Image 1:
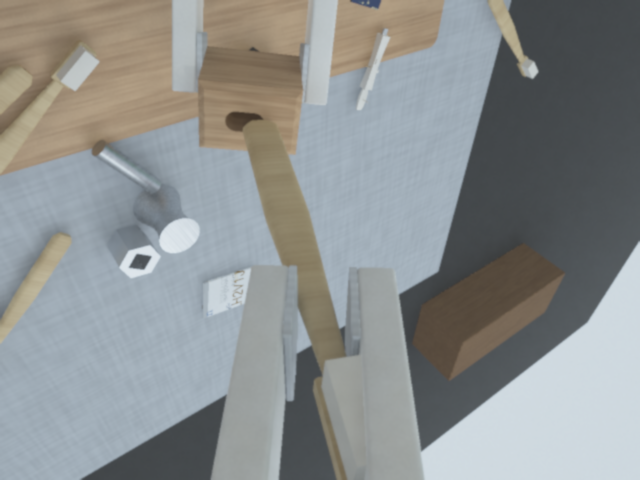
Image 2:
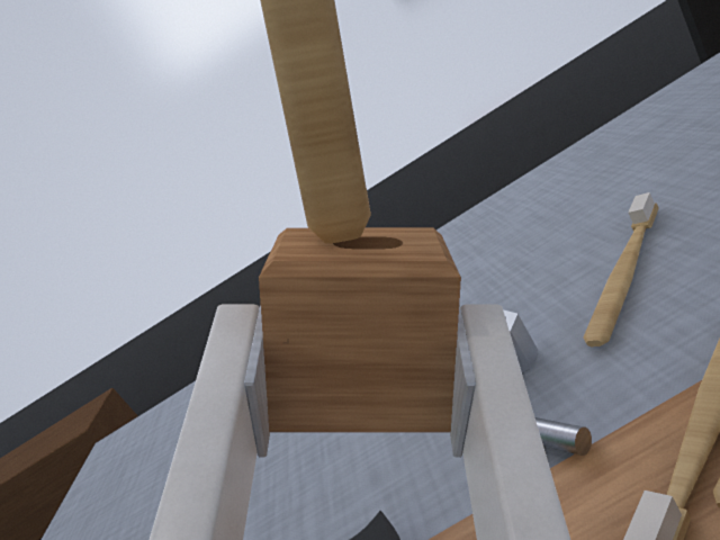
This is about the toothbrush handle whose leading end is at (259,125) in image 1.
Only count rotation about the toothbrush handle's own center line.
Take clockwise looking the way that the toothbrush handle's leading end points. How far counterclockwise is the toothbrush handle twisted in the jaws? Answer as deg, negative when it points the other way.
-4
